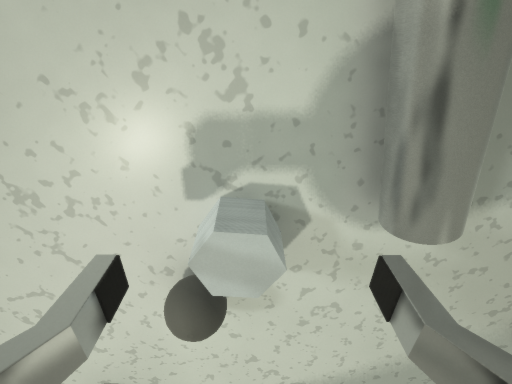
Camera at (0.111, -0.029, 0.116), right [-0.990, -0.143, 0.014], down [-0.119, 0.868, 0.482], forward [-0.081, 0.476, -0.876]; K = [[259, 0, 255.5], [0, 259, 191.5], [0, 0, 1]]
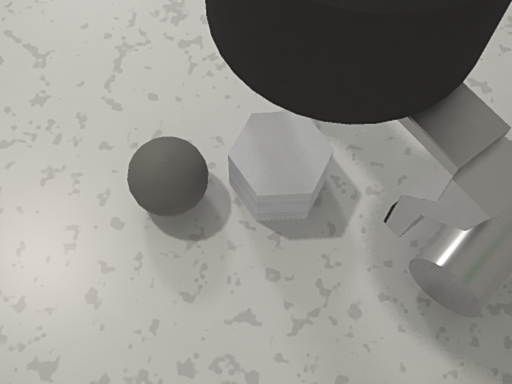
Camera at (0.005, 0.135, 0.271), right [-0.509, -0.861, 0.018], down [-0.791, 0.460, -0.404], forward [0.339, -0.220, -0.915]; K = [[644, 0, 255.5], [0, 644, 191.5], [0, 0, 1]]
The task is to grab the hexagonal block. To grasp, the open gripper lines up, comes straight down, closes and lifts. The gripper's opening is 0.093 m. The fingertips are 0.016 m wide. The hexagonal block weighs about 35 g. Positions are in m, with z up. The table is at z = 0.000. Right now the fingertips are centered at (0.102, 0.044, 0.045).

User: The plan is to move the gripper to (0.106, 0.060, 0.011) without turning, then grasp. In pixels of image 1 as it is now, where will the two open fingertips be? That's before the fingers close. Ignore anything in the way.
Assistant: (147, 242) and (327, 243)

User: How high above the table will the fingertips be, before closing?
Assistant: 0.011 m

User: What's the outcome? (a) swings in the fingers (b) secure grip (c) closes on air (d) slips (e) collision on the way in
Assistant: b

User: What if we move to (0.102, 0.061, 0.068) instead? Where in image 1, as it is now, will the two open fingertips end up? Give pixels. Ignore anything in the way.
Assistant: (100, 360) and (382, 359)

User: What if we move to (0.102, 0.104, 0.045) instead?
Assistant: (136, 361) and (329, 360)

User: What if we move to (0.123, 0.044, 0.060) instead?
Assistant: (32, 300) and (327, 299)

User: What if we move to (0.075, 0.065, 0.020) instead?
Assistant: (204, 269) and (387, 270)

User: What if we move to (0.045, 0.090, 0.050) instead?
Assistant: (257, 363) and (458, 362)

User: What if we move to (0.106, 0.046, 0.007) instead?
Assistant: (149, 216) and (332, 217)
